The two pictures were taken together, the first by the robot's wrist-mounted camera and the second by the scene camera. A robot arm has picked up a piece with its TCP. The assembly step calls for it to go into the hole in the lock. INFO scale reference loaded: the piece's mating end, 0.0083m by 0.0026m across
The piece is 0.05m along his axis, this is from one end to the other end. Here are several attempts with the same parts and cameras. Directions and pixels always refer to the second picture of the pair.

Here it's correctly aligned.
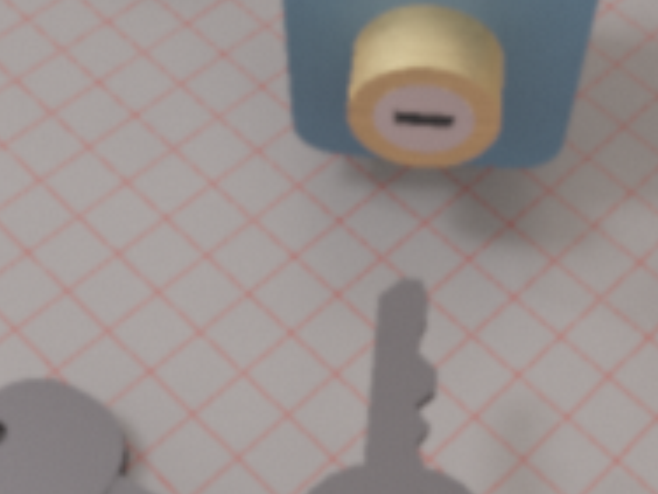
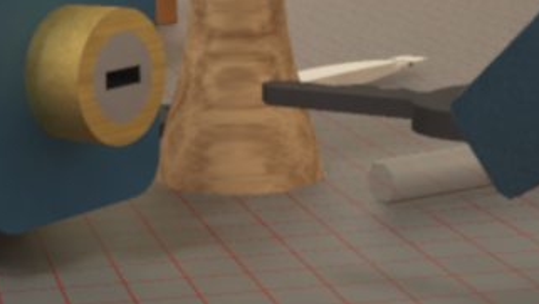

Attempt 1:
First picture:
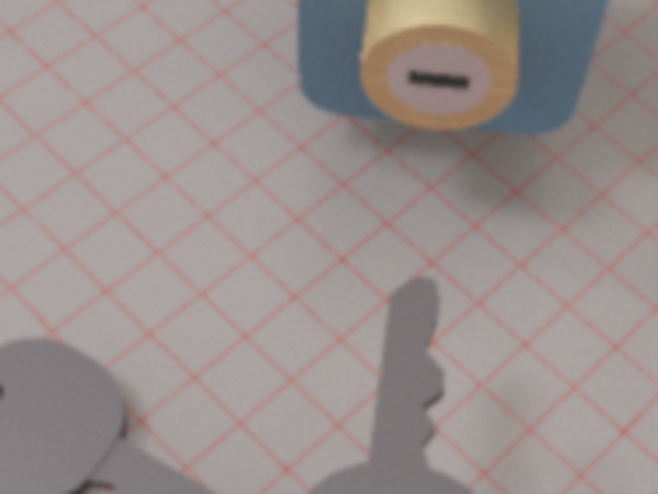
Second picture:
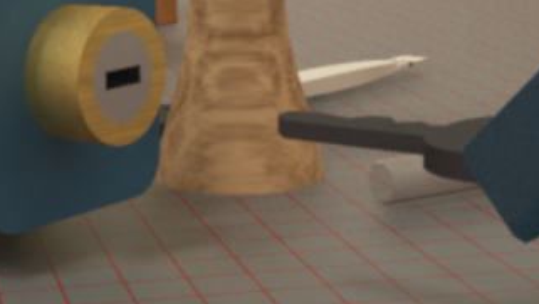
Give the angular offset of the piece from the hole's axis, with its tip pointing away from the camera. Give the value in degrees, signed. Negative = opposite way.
2
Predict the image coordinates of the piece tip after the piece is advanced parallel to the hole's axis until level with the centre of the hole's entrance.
(124, 104)
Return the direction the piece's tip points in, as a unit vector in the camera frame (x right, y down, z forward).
[-0.72, -0.16, 0.67]

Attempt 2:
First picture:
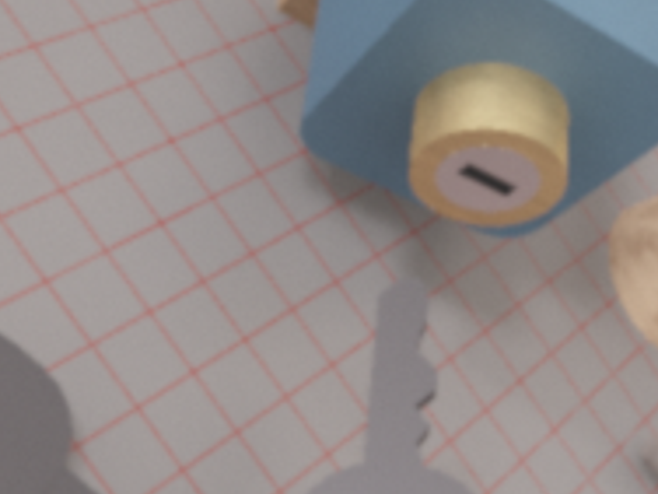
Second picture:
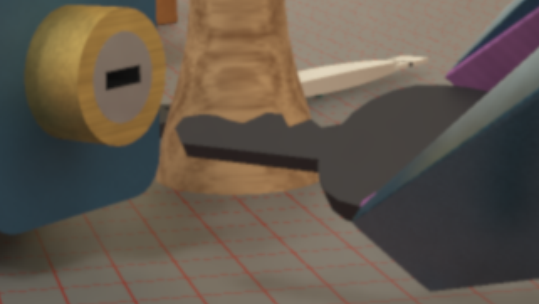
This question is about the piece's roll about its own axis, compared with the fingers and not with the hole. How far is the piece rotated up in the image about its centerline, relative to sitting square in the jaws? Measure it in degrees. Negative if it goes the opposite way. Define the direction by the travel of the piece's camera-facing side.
0
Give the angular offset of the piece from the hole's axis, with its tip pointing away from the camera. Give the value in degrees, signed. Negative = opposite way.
-1
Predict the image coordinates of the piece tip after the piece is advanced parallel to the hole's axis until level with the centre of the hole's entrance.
(93, 119)
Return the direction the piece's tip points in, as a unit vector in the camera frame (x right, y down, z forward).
[-0.76, -0.15, 0.64]
